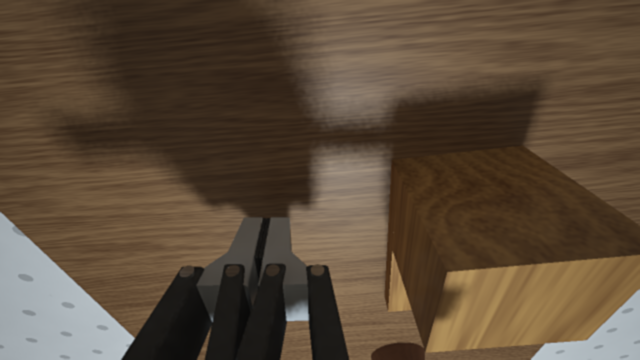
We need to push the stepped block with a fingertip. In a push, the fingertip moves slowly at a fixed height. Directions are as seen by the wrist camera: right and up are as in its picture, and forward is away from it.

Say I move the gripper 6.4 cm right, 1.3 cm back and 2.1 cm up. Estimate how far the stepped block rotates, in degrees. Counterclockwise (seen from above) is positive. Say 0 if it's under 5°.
-29

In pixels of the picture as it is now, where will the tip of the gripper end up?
(417, 192)

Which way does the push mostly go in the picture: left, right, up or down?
right

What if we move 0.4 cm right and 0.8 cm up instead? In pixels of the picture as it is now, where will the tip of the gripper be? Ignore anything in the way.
(277, 219)
